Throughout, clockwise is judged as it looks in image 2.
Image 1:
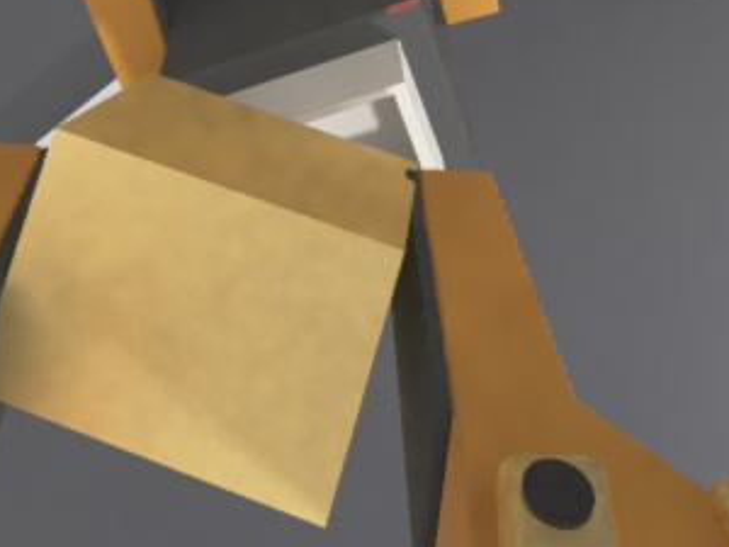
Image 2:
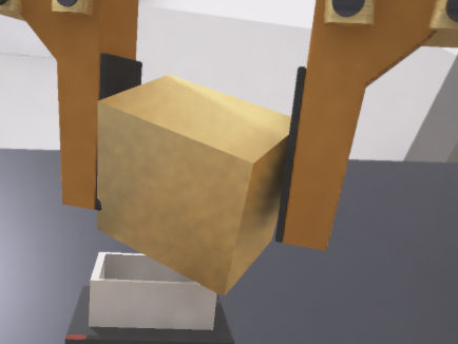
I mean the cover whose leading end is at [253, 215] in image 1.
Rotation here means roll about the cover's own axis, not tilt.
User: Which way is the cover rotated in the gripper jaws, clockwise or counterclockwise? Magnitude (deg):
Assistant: Clockwise, 13°
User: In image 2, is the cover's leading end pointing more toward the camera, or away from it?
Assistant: Away
